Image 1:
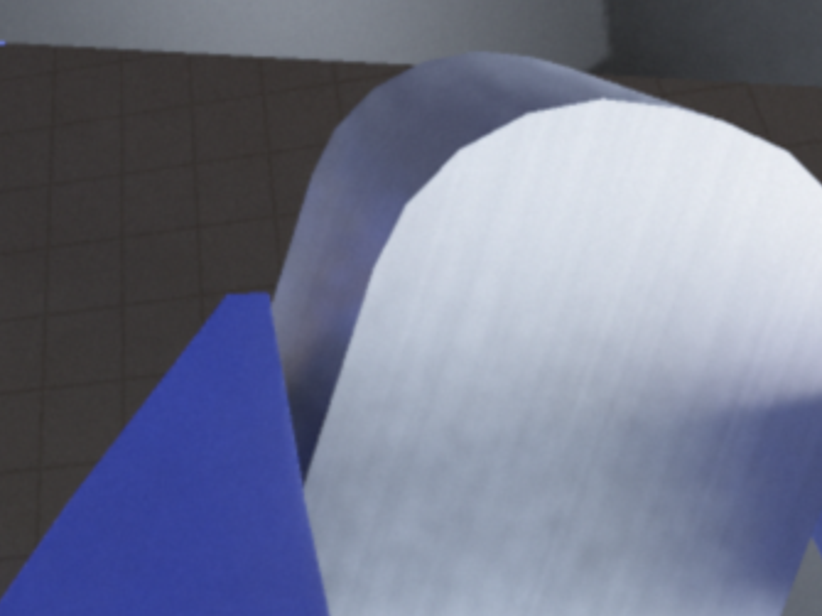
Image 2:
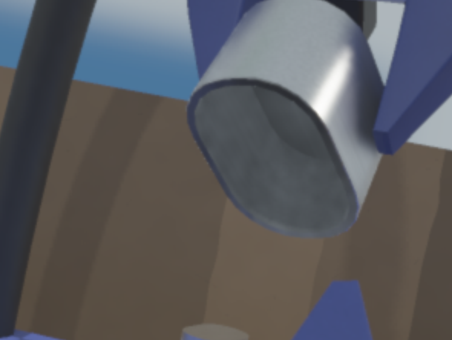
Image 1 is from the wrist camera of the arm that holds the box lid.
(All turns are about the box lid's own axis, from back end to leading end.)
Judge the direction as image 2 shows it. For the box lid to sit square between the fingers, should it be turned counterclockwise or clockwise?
Clockwise
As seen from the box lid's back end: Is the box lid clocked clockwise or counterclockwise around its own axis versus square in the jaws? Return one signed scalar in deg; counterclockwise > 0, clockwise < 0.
-17
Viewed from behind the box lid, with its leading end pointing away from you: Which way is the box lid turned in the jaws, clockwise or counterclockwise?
Clockwise
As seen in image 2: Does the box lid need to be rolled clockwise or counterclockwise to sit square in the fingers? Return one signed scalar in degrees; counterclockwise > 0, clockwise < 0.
-17
